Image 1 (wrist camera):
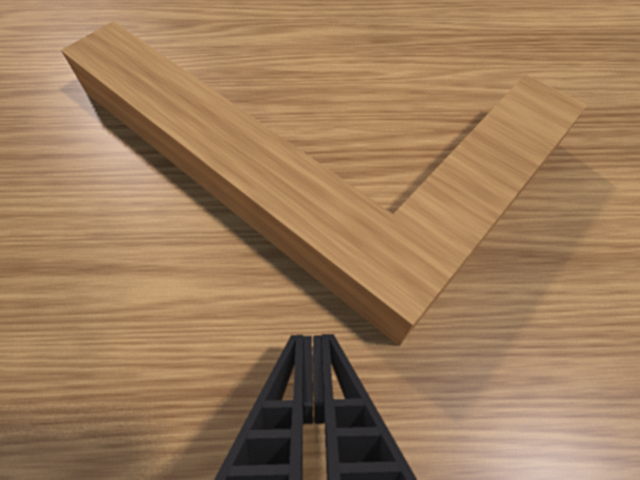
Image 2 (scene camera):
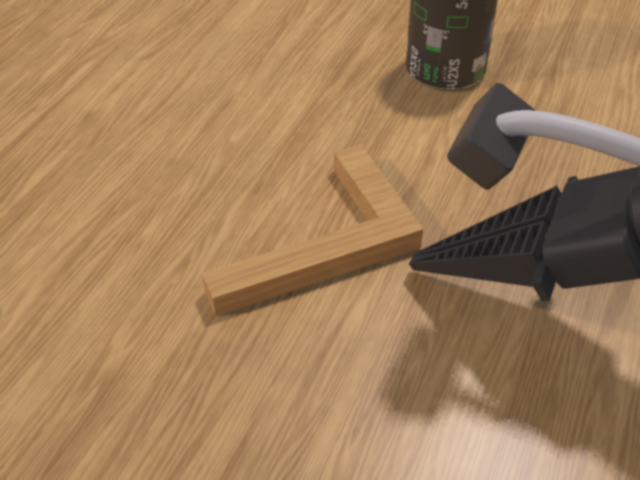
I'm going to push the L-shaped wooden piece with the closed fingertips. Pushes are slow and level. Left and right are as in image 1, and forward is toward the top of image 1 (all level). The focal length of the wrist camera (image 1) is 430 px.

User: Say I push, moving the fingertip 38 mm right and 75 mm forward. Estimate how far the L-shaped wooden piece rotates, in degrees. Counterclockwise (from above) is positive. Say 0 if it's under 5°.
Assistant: 35

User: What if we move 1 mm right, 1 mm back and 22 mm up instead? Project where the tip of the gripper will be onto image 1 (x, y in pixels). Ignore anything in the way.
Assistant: (317, 321)

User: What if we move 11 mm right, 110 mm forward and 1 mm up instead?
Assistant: (344, 62)

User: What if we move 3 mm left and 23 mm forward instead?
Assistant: (303, 266)

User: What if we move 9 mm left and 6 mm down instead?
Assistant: (281, 350)
